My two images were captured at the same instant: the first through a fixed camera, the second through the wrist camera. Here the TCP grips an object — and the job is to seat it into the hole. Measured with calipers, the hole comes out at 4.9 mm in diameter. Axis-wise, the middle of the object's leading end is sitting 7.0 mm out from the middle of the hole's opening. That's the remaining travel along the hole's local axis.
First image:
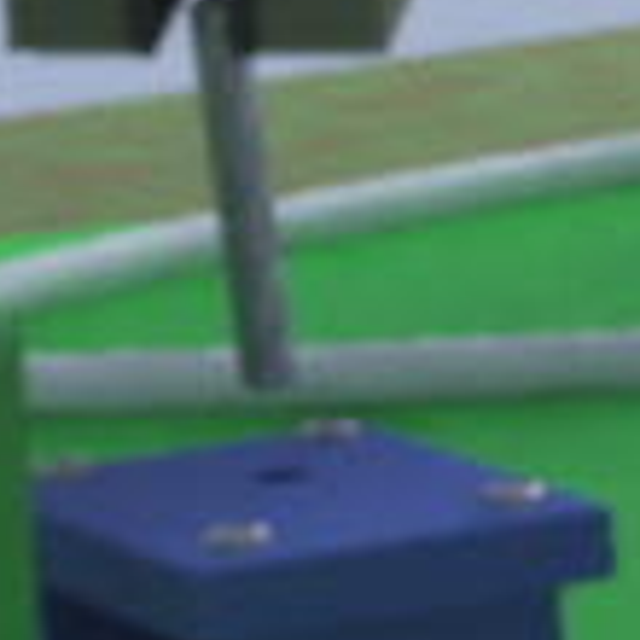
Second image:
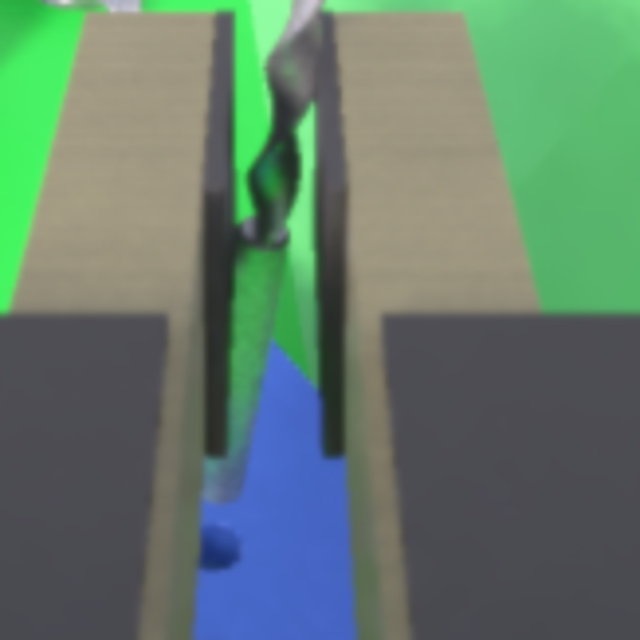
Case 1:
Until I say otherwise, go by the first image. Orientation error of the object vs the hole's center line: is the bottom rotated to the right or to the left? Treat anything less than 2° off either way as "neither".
right
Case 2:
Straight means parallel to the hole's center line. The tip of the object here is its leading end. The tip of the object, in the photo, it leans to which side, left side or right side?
right
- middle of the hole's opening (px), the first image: [278, 476]
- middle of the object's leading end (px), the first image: [269, 384]
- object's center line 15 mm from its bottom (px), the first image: [241, 187]
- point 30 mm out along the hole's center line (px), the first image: [258, 78]
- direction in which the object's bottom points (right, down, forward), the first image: [0.13, 0.99, 0.06]
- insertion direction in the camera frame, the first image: [0.04, 1.00, 0.04]
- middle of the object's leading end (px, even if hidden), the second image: [218, 488]
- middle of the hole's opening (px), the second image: [213, 546]
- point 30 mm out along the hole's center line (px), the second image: [224, 297]
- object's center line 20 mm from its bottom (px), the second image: [248, 317]
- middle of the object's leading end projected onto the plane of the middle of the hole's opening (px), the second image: [216, 541]
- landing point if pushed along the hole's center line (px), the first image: [274, 477]
